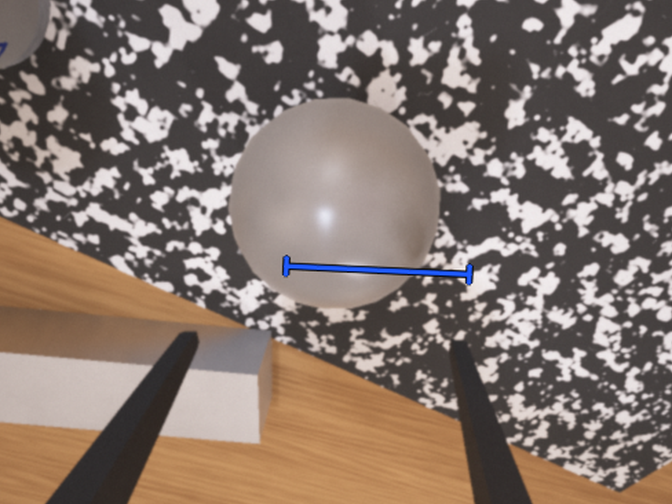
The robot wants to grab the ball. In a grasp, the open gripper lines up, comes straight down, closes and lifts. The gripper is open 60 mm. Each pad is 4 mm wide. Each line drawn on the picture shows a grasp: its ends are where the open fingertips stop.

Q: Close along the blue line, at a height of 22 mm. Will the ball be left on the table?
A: Yes
